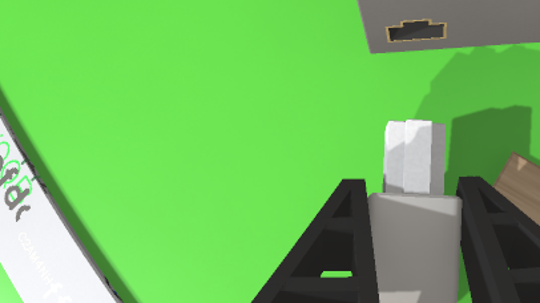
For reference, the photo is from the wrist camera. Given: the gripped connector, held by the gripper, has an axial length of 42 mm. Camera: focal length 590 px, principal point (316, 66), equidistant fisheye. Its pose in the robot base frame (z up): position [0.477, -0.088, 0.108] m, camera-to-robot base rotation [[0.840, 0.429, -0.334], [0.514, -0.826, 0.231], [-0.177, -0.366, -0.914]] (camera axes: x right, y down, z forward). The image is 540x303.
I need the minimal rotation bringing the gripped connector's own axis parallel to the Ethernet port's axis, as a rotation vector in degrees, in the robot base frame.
[-3, -2, 5]
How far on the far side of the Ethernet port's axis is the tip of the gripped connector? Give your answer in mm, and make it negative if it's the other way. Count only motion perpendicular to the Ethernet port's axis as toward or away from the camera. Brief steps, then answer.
Tip at (415, 125), Ethernet port at (416, 32)
Gap along the axis ≈ 21.6 mm
Pushed straight in, it lands at (409, 30)
Its miss has a component of 2.9 px closer to the camera
Scale that way ≈ 1.91 px/mm
Offset = 2.9 / 1.91 = 1.5 mm
Final answer: -1.5
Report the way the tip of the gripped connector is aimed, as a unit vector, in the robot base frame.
[-0.45, 0.89, 0.06]
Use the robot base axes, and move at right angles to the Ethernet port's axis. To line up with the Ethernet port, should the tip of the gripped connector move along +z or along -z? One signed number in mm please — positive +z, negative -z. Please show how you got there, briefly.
Move right ≈ 1.6 mm, along [0.85, 0.52, 0.00]
Move farther from the camera ≈ 1.5 mm, along [0.00, 0.00, -1.00]
z: 1.6 × 0.0 + 1.5 × -1.0 = -1.5 mm
Final answer: -1.5
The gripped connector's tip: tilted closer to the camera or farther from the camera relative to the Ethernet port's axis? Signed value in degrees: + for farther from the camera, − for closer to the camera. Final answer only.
-3
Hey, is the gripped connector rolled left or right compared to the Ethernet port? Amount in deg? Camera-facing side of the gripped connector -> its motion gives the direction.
Right, 10°
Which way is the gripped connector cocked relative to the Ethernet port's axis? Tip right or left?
Right
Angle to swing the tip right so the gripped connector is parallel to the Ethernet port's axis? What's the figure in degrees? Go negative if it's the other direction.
-5
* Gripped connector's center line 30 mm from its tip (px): (408, 271)
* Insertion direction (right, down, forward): [0.00, -0.93, 0.37]
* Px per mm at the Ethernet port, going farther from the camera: 1.9
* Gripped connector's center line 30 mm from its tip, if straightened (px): (421, 271)
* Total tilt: 6°
